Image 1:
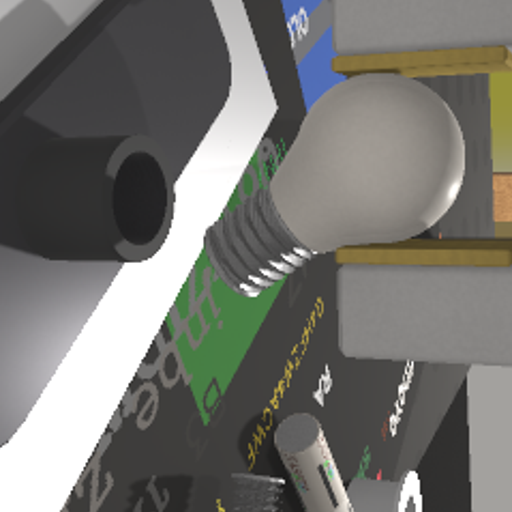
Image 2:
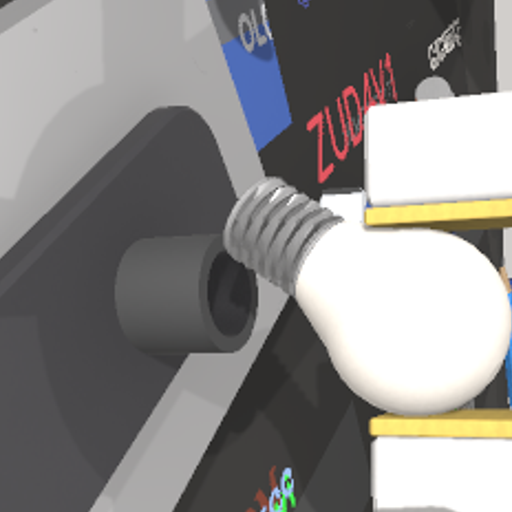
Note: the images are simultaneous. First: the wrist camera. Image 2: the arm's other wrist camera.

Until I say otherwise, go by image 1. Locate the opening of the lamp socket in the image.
x=141, y=198

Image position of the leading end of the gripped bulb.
x=230, y=262

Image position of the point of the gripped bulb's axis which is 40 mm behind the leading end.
x=433, y=120

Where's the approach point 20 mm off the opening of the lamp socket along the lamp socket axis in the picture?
x=260, y=197

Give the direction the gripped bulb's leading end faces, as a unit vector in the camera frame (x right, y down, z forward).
[-0.80, 0.56, 0.23]

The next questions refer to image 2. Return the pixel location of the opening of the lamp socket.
x=230, y=293

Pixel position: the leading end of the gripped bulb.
x=253, y=216

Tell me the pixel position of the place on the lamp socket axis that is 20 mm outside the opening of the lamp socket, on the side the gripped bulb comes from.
x=345, y=289

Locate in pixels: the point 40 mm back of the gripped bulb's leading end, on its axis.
x=477, y=360

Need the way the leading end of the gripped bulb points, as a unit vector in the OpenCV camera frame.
[-0.80, -0.52, 0.29]

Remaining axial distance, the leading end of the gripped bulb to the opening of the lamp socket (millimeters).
9.7 mm

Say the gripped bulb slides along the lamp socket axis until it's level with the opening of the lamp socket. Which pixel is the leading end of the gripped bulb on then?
x=195, y=220

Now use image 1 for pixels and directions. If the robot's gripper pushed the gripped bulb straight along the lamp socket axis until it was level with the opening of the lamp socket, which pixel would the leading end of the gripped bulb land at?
x=177, y=261

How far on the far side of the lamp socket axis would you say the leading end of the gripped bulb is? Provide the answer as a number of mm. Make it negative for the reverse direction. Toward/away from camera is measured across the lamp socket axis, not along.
11.1

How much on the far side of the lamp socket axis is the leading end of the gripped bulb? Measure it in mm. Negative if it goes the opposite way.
11.1

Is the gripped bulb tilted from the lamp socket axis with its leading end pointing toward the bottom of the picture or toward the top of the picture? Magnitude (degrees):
down, 33°

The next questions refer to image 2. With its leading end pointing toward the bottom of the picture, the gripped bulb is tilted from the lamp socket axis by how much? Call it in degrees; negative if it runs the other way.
-32

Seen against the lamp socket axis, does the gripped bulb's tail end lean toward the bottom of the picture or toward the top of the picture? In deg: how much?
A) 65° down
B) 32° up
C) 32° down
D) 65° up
C
